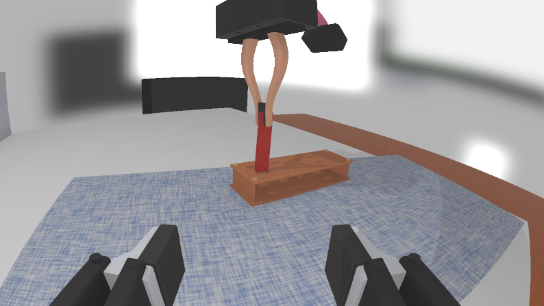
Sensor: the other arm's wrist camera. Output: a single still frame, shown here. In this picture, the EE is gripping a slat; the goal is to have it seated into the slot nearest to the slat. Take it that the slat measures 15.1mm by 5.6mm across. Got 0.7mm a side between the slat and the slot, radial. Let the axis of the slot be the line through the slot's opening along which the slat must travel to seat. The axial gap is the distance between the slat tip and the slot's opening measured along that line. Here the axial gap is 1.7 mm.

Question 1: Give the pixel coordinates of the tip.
x=261, y=170
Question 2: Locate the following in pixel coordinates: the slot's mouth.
x=261, y=173
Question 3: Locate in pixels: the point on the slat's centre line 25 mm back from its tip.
x=263, y=149
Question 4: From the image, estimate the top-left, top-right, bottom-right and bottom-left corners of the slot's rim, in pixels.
x=254, y=173, x=266, y=170, x=269, y=172, x=257, y=175
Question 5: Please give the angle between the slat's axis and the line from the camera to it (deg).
77
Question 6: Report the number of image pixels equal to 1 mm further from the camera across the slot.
0.3
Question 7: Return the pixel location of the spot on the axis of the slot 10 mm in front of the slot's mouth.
x=262, y=164
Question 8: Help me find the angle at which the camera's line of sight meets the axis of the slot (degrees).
67
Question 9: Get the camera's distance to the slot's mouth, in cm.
28.2 cm
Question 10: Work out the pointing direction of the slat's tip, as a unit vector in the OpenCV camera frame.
[-0.08, 0.98, 0.19]
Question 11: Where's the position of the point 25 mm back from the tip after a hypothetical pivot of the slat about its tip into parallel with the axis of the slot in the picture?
x=262, y=150
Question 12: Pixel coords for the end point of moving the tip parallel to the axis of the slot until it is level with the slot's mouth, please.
x=261, y=172
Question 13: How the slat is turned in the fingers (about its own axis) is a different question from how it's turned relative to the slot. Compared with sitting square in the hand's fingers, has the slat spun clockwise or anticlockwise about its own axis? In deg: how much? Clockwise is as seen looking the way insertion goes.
Hard to tell from this view: somewhere between 37° clockwise and 1° clockwise. I'd look again from closer, or from another side.
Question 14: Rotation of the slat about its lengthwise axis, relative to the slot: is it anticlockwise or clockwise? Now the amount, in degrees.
Can't tell exactly from this view: probably between 14° clockwise and 22° anticlockwise. A closer look or another angle would help.
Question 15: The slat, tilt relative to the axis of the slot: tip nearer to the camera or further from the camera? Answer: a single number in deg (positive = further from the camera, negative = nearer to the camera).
-9
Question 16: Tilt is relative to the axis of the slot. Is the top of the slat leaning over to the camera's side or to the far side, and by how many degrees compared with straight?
To the far side, 9 degrees.
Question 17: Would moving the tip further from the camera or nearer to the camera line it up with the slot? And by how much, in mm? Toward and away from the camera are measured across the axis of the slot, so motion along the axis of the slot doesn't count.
Hard to tell from this view: probably between 5 mm nearer and 8 mm further. A closer look or another angle would help.
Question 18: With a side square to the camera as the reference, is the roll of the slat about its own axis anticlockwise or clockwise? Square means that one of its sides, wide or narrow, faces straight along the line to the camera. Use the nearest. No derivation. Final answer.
anticlockwise
